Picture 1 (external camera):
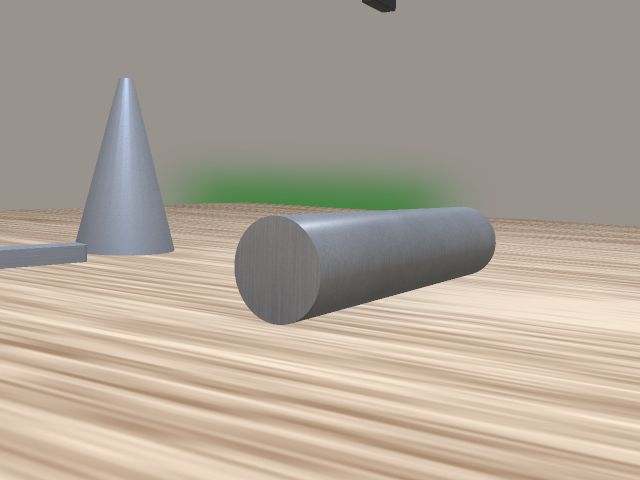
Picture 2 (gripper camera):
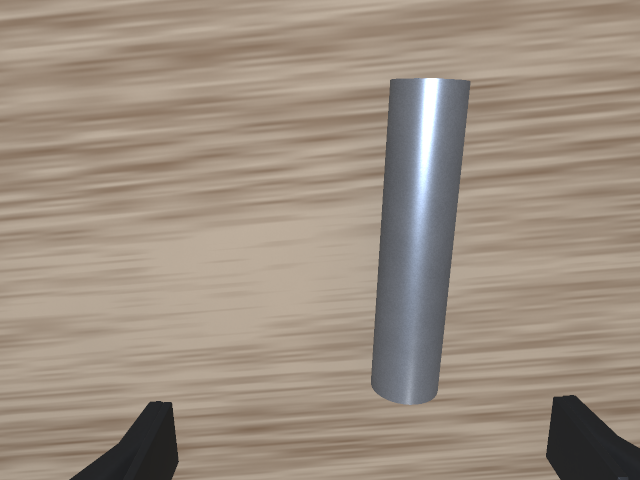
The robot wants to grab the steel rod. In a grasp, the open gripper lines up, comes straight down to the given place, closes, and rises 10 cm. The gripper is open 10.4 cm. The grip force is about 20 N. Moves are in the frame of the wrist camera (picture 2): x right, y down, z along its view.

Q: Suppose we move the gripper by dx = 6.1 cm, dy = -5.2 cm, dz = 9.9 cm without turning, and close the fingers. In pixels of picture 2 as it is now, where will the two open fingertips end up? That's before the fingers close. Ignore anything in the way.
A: (361, 244) and (577, 240)

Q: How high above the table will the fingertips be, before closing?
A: 1.1 cm

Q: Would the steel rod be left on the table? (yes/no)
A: no
